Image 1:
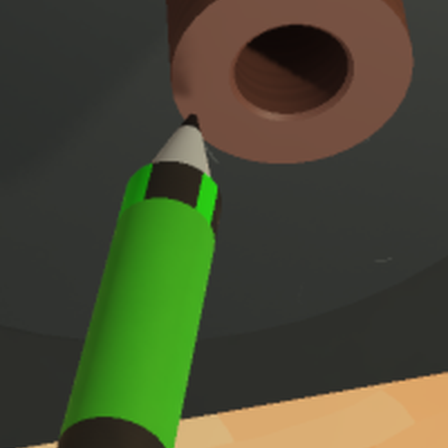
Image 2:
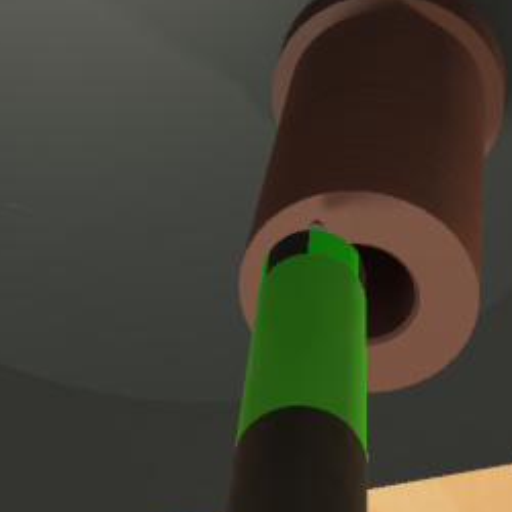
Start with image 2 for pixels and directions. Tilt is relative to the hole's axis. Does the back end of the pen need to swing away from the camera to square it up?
Yes
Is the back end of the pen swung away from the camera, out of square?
No
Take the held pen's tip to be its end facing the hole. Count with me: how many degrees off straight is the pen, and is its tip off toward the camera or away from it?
11 degrees, away from the camera.
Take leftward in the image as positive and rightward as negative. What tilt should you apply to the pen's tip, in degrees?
-3°
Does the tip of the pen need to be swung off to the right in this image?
Yes.
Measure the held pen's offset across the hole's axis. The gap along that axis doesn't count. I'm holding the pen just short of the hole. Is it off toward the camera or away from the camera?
It's off toward the camera.
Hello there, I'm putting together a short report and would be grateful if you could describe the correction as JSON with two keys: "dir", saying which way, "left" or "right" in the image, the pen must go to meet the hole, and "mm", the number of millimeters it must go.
{"dir": "right", "mm": 4.7}
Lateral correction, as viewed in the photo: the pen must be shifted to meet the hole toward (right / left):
Right
